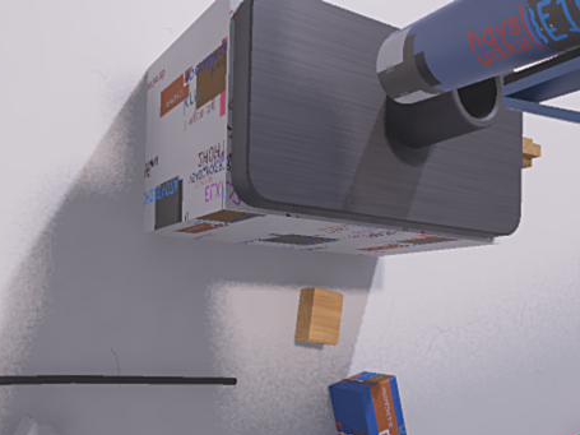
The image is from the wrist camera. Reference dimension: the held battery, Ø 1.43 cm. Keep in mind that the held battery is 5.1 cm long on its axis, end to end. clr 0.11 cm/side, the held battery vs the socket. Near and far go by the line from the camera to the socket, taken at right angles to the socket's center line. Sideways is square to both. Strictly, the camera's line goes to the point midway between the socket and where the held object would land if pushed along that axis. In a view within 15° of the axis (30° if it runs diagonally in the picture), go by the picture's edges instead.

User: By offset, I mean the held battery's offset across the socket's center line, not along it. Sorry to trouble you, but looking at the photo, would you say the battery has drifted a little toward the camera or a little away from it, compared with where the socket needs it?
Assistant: toward
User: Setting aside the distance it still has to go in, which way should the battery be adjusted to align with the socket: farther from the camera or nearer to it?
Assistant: Farther
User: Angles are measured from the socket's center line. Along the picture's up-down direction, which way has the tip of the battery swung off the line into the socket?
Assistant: Upward
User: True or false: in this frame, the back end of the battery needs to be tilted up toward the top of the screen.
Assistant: True
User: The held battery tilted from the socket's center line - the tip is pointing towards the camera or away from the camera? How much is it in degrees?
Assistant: Away, 14°
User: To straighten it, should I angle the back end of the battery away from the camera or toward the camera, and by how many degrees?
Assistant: Away from the camera, 14 degrees
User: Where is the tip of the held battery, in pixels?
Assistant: (406, 67)
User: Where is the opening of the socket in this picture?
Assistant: (479, 85)
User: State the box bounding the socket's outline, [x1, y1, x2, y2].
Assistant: [457, 52, 499, 118]
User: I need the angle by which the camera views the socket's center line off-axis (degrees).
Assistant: 58°
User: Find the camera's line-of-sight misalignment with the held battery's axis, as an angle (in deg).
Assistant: 39°
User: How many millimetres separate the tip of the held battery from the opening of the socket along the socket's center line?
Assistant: 11.5 mm
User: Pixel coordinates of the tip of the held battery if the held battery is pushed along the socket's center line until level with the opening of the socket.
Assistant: (363, 87)
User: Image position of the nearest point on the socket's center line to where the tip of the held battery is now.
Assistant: (525, 67)
